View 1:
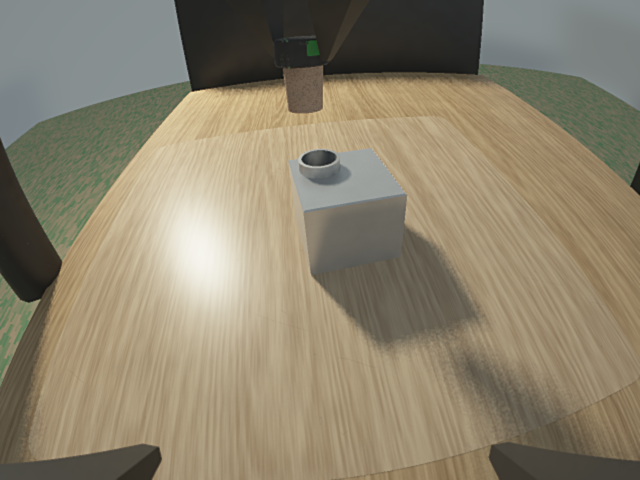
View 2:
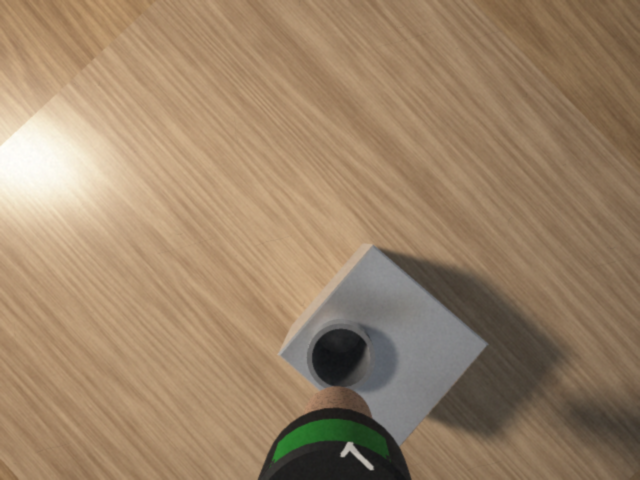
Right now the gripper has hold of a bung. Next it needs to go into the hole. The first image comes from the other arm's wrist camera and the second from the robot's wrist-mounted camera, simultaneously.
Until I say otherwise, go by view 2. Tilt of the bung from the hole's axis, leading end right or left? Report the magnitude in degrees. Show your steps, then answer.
Leading end at (337, 422)
20 mm back along its center line: (336, 461)
If it were straight, that would be at (338, 467)
The difference has a component of 2.0 px left
At about 4.21 px/mm, that's 2.0 / 4.21 = 0.5 mm
Its tail end leans asin(0.5 / 20) = 1° that way, so its leading end points right
Answer: 1° right

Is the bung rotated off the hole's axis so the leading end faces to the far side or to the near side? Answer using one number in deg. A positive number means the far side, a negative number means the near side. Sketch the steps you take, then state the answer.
If it were straight, the bung would be seen about 28° from end-on
It's seen about 24° from end-on
Its tail end leans 28 - 24 = 4° to the near side, so its leading end points to the far side
Answer: +4

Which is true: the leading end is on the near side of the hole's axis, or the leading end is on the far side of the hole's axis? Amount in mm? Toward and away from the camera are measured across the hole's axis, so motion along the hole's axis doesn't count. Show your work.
View 2: leading end at (337, 422), hole at (341, 357)
View 1: leading end at (305, 108), hole at (318, 157)
Let g be the gap along the axis, d the offset away from view 2's camera, and s the offset to the right in view 2
s ≈ -2.3 mm
In view 2 it looks 17.9 mm out along the axis: 0.32 g + 0.95 d + 0.02 s = 17.9
In view 1 it looks 30.4 mm out along the axis: 0.89 g - 0.37 d - 0.28 s = 30.4
Solving: g = 36.2 mm, d = 6.7 mm
Answer: 6.7 mm to the far side

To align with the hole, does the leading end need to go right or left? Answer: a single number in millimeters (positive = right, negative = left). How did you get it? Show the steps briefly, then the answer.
Leading end at (337, 422), hole at (341, 357)
Gap along the axis ≈ 36.3 mm
Pushed straight in, it lands at (336, 374)
Its miss has a component of 5.6 px left
Scale that way ≈ 2.49 px/mm
Offset = 5.6 / 2.49 = 2.2 mm
Answer: +2.2

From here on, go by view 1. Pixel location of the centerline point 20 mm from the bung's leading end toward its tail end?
(303, 76)

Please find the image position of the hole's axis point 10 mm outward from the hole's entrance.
(317, 144)

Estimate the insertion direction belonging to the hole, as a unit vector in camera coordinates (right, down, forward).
[0.07, 0.75, 0.65]

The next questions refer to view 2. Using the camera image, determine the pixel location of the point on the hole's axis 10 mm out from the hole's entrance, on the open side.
(341, 367)

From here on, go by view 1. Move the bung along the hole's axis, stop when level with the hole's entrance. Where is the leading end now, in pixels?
(310, 161)

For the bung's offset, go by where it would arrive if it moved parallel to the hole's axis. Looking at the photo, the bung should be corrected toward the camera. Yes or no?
No

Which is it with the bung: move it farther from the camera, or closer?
Move it farther from the camera, 3.8 mm.
